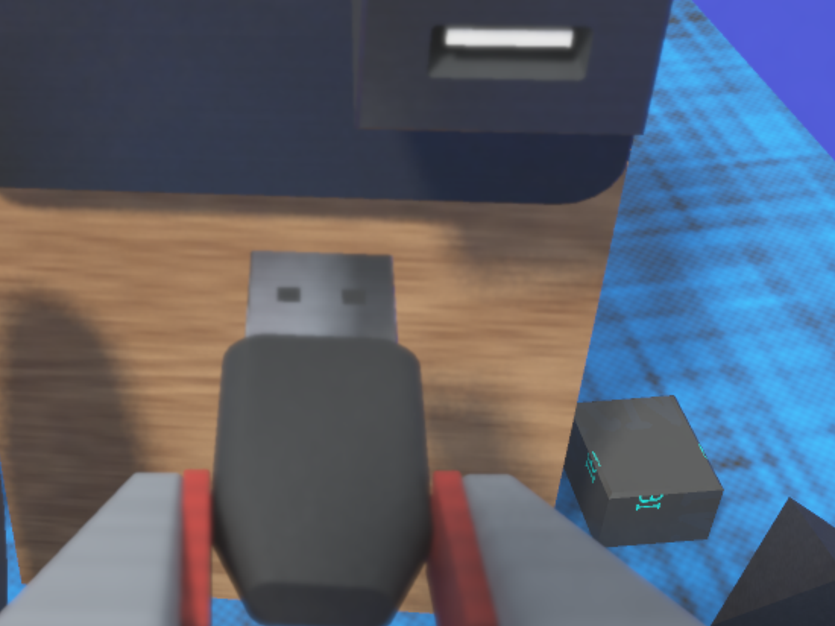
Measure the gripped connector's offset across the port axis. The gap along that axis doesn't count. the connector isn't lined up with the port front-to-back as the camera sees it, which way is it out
back, away from the camera
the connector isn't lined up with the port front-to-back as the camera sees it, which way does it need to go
forward, toward the camera
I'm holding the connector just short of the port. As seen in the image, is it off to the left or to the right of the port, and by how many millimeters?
To the left, 16.6 mm
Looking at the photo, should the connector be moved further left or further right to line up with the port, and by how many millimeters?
Further right, 16.6 mm
